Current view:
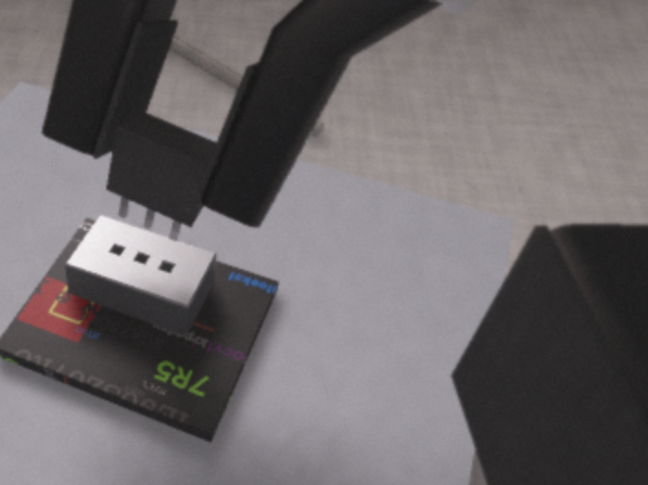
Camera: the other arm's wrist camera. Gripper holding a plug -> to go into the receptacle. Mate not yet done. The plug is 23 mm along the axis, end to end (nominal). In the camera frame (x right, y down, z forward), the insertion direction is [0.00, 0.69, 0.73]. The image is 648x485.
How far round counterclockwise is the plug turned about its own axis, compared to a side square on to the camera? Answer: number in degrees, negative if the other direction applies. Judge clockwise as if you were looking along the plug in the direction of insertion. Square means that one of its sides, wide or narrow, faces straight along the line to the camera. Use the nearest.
-14

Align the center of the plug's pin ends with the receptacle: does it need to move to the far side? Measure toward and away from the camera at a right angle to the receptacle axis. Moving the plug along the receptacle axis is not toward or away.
no

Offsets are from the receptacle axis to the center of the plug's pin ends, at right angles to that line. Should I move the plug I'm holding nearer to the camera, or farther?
I should move it nearer.

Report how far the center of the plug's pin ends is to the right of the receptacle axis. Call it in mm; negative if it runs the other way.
1

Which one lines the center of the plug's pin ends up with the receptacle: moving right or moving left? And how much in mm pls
1 mm left

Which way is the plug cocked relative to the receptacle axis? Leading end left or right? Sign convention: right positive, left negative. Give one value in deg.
-8

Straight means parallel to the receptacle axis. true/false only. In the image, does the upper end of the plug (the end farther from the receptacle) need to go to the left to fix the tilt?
true

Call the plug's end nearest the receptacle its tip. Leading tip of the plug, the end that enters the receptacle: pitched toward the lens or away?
Away

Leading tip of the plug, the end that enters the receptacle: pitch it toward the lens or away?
Toward the lens
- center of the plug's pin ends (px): (148, 226)
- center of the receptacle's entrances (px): (141, 258)
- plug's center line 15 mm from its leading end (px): (162, 168)
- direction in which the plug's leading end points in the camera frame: [-0.14, 0.62, 0.77]

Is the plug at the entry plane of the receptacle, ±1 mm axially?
no
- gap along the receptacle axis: 7 mm
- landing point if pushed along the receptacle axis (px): (148, 251)
